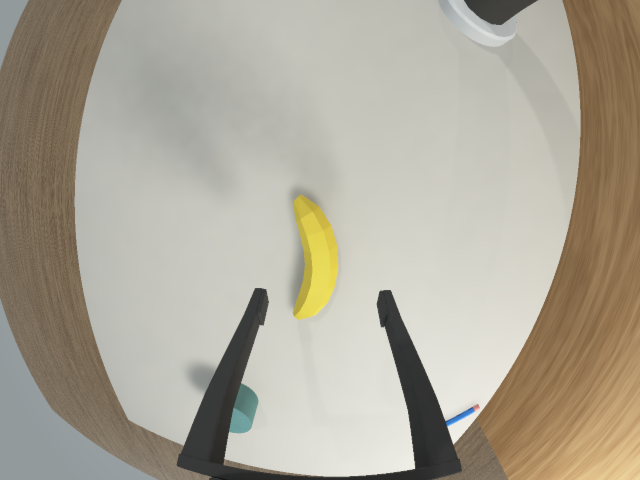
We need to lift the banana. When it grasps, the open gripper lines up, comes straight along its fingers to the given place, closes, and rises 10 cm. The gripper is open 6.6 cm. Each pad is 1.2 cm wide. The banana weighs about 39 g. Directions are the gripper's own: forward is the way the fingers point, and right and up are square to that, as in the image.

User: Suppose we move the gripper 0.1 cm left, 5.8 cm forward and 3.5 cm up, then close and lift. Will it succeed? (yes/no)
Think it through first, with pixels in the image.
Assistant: Open fingertips: (275, 200) and (368, 201)
Their height above the table: 2.8 cm
Way in: clear.
Between the pads: nothing. They close 1.3 cm to the side of it.
Answer: no

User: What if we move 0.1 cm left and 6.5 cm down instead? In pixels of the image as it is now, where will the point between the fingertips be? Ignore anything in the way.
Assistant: (320, 353)

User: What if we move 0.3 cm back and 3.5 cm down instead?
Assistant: (322, 334)

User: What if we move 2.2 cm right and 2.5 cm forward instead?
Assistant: (356, 269)

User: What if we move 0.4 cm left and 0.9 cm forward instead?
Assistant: (317, 286)

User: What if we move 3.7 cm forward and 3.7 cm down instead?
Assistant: (322, 295)

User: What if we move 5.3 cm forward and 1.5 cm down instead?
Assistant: (323, 261)

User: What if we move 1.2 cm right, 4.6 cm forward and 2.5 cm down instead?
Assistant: (338, 277)

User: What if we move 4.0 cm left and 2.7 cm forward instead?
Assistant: (264, 266)
